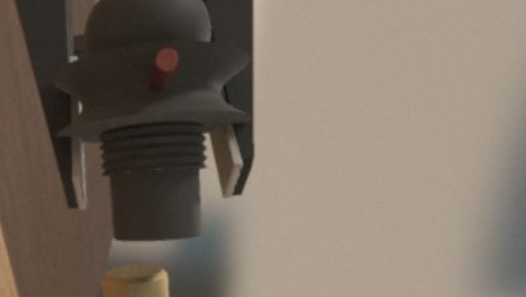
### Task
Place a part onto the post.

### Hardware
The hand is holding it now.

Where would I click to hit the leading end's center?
[157, 236]

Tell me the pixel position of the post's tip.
[133, 270]

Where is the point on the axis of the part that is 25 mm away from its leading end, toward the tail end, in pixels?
[151, 134]

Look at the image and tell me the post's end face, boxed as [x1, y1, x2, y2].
[106, 265, 162, 277]

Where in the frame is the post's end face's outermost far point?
[134, 265]

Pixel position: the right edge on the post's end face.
[162, 269]

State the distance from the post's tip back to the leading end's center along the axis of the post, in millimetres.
9

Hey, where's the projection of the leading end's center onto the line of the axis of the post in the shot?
[131, 236]

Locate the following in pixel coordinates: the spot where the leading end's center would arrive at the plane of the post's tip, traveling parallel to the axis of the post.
[159, 271]

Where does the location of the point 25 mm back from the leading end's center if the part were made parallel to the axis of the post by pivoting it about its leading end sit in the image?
[151, 134]

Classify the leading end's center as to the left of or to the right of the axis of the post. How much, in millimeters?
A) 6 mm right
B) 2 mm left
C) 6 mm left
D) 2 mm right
A

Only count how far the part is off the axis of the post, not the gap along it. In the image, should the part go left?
Yes
